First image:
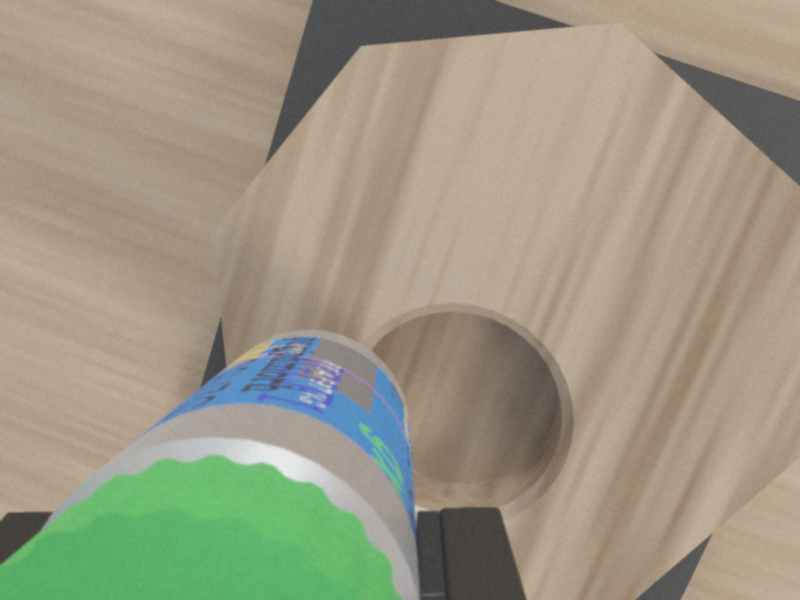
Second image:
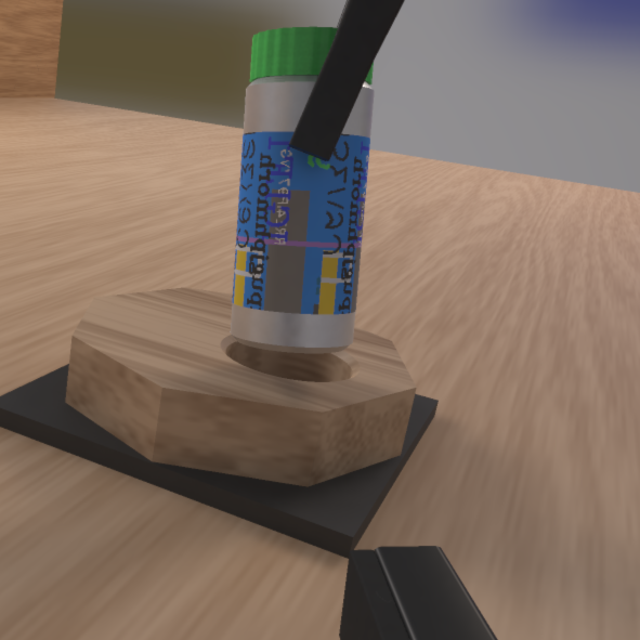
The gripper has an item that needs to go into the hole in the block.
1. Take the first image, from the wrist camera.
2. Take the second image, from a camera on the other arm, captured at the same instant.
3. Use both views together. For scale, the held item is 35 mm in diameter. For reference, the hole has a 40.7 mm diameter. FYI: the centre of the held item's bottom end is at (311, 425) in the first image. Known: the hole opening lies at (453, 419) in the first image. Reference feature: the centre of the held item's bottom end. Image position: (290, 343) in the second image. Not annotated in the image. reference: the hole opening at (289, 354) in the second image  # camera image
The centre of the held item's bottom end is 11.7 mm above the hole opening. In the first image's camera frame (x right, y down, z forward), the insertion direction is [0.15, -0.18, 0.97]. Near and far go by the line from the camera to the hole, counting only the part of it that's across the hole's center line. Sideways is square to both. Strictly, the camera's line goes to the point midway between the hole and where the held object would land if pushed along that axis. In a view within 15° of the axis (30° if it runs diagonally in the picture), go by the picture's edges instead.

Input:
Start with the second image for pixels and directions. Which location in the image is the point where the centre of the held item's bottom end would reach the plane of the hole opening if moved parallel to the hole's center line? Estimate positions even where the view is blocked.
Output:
(283, 380)
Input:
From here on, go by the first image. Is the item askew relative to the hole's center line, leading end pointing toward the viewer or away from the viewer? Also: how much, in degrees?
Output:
Away, 9 degrees
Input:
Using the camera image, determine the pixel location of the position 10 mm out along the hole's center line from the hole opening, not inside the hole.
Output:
(448, 438)
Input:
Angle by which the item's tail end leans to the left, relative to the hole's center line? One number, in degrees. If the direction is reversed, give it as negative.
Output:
-6
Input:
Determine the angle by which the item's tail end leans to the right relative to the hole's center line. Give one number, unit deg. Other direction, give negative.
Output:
6
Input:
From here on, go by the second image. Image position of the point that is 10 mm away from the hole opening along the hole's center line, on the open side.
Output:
(295, 325)
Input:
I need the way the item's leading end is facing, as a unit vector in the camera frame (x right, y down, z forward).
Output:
[-0.05, 0.99, 0.14]
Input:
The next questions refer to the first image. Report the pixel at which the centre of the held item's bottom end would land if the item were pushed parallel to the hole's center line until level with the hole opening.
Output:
(327, 404)
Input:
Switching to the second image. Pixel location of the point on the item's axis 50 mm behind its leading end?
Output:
(303, 169)
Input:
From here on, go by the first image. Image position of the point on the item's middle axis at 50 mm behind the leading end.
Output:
(262, 537)
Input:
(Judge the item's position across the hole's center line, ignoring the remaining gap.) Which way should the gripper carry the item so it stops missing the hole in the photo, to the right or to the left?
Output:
It should carry it to the right.
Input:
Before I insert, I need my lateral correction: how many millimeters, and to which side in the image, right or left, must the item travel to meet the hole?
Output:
23 mm, right
